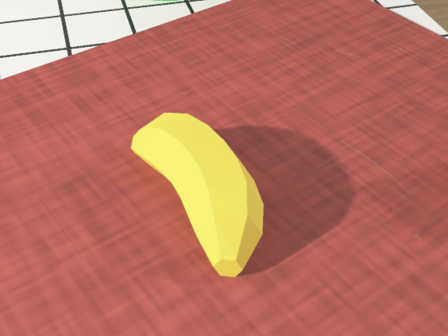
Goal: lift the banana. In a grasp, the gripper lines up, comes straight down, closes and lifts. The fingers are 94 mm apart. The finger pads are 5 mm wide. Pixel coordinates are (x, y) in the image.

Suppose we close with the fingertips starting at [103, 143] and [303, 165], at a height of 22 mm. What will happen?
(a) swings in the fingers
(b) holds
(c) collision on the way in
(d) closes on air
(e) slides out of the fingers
e
